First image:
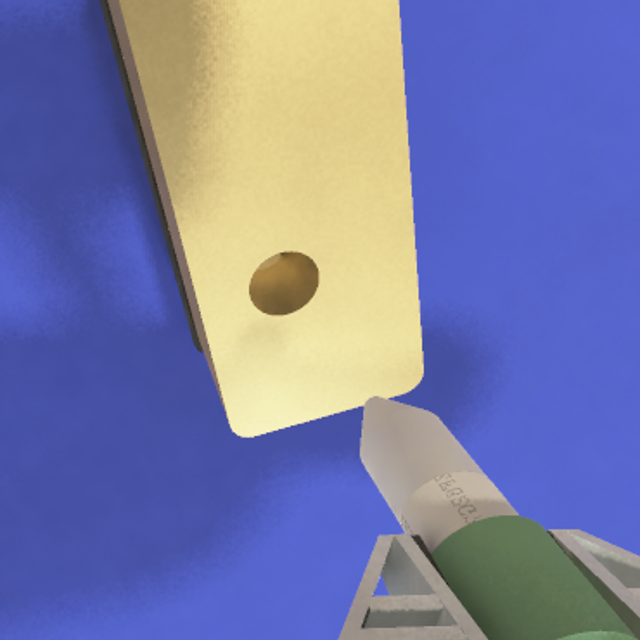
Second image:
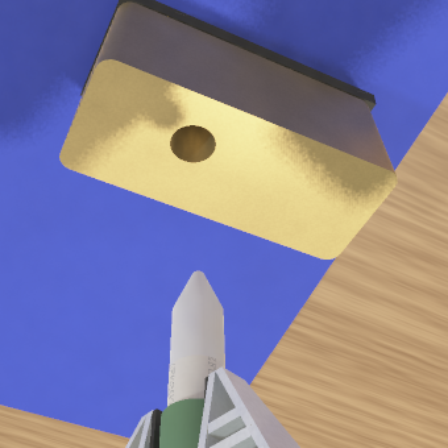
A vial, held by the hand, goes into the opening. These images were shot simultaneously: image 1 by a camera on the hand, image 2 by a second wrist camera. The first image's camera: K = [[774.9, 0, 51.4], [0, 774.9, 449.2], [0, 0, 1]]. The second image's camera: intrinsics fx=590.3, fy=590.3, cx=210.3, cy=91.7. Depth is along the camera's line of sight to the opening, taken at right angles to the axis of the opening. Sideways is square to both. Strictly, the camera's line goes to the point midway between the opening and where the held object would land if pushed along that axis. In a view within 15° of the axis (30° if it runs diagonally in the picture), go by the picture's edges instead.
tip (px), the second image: [198, 274]
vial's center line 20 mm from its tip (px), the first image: [442, 500]
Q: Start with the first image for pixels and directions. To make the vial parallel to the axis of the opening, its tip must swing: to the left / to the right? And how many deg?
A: 2 degrees right
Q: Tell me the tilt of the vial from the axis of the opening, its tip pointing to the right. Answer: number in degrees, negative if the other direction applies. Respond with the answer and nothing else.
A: -2
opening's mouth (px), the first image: [284, 284]
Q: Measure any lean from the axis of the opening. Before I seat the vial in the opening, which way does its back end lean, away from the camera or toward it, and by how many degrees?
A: Toward the camera, by 2 degrees.
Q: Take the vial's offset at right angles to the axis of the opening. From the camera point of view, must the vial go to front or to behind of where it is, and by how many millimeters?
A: To behind, 2.9 mm
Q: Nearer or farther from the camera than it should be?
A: nearer
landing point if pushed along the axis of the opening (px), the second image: [202, 151]
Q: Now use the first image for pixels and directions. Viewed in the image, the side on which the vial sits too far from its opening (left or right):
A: Right
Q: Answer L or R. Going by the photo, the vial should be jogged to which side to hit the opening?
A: L
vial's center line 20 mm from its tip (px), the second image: [197, 363]
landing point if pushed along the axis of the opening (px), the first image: [286, 266]
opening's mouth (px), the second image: [192, 144]
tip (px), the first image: [373, 404]
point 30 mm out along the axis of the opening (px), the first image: [337, 373]
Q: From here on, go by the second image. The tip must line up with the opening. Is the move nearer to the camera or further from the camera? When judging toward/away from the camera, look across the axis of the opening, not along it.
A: nearer
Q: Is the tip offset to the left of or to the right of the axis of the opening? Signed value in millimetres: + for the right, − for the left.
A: 2.8
